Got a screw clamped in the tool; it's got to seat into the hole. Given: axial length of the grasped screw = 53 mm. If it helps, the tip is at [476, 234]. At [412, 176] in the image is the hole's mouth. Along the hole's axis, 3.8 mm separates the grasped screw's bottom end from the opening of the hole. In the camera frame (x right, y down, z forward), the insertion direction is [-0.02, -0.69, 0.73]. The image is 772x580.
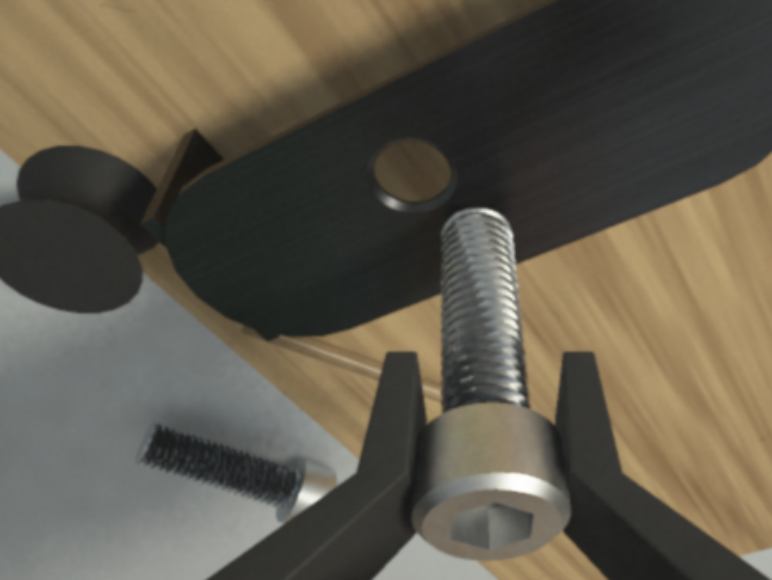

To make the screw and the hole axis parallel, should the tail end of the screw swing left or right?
left
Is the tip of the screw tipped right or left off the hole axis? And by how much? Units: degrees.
left, 2 degrees
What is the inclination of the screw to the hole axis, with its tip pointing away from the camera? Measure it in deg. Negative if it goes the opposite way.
0
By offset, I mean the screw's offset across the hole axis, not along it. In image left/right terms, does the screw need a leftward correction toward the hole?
Yes
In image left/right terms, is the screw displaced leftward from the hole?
No
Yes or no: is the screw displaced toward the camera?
No
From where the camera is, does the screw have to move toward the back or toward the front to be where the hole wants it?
front
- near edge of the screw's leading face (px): [478, 206]
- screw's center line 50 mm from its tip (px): [490, 504]
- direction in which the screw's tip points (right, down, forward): [-0.05, -0.68, 0.73]
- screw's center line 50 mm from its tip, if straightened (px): [478, 505]
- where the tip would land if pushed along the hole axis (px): [476, 219]
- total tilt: 2 degrees
